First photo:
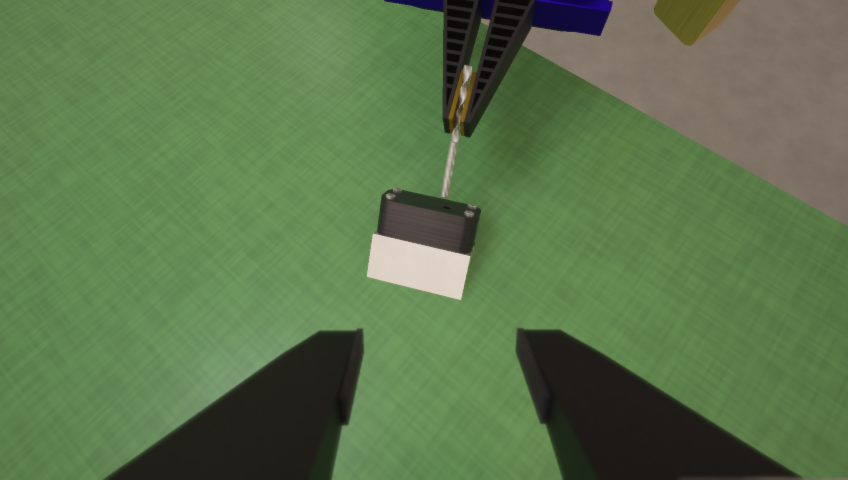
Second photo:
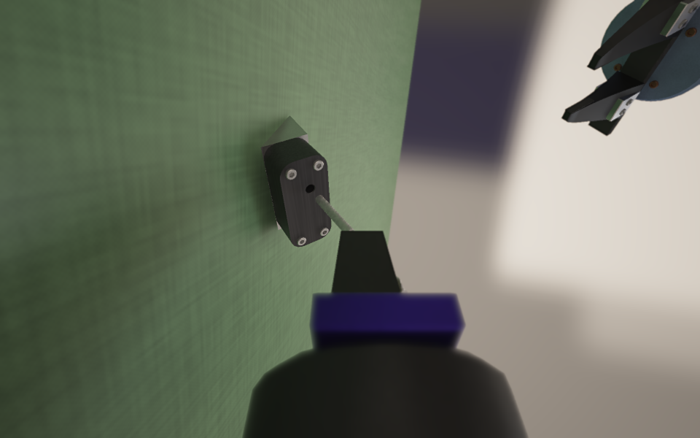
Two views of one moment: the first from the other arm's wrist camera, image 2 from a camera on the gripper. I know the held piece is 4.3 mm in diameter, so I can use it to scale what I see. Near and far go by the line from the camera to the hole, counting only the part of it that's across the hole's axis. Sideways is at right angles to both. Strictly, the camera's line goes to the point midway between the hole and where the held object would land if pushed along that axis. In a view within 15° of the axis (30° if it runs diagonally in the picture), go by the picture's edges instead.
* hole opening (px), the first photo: [447, 207]
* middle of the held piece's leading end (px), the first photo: [444, 196]
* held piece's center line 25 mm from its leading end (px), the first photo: [452, 151]
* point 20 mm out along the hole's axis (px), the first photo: [454, 172]
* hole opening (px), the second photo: [310, 189]
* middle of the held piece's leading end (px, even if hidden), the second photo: [318, 198]
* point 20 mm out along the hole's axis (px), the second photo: [329, 210]
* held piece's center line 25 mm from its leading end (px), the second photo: [344, 226]
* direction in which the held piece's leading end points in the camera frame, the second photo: [-0.53, -0.55, 0.64]
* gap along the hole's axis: 5.9 mm
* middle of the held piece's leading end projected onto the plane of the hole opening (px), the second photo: [313, 192]
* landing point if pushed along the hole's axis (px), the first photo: [442, 207]
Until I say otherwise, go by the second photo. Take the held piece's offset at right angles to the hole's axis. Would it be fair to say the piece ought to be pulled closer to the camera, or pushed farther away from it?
pulled
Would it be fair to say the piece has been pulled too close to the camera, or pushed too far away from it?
pushed
